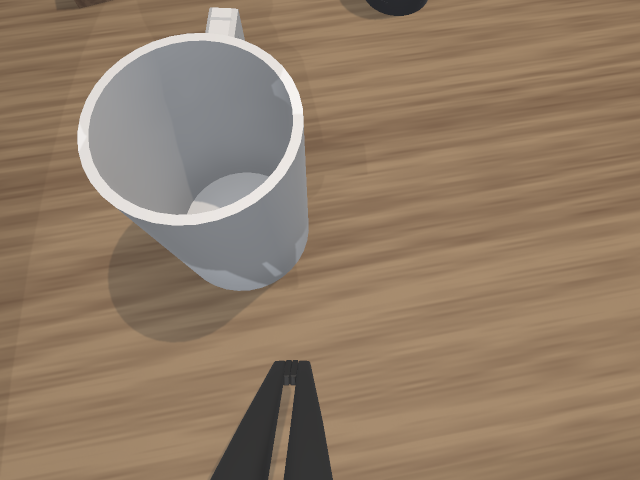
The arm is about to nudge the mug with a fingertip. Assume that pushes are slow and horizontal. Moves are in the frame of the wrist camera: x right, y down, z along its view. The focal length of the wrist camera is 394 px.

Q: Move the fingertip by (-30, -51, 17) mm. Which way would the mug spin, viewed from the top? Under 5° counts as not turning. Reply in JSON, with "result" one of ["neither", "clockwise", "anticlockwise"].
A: {"result": "clockwise"}

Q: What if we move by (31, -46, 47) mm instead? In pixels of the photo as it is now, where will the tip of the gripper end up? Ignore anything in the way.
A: (353, 252)

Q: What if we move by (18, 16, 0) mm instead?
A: (334, 402)

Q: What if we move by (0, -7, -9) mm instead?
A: (290, 353)
